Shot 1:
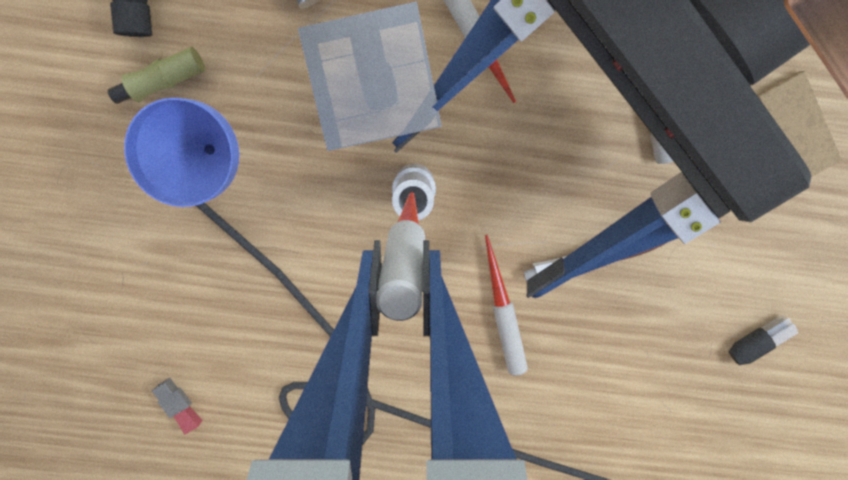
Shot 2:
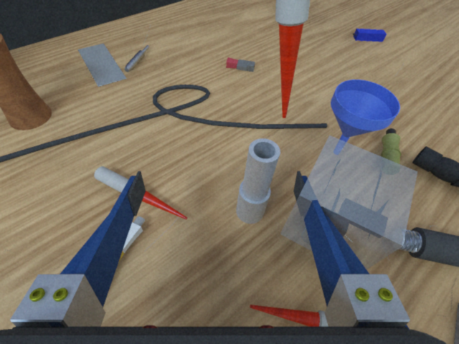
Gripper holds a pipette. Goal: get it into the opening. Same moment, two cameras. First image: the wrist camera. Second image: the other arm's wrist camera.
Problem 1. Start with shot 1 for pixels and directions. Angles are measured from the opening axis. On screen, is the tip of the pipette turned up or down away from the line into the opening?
up
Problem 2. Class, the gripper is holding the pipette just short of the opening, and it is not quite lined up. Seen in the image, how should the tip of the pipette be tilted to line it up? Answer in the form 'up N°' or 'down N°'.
down 11°
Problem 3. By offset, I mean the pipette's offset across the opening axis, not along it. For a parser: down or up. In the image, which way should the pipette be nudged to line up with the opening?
down
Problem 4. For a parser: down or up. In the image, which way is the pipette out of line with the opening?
up
